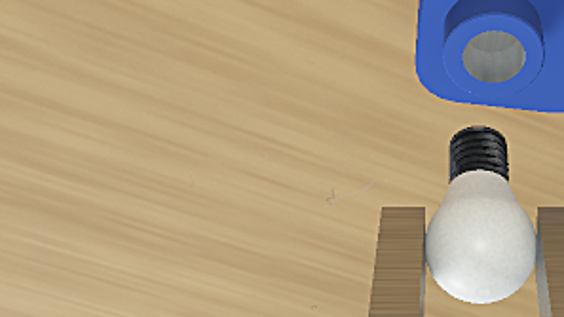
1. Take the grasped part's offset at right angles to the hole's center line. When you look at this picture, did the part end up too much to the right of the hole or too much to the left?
left
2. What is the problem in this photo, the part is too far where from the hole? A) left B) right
A
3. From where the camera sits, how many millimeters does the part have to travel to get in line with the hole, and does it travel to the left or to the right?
4.1 mm, to the right
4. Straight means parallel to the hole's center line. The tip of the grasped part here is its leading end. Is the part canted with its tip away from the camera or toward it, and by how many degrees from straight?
Tip toward the camera, 9°
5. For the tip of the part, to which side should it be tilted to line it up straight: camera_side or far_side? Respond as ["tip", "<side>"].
["tip", "far_side"]
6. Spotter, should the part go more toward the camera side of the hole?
Yes
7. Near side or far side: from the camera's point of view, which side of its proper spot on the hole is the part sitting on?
Far side
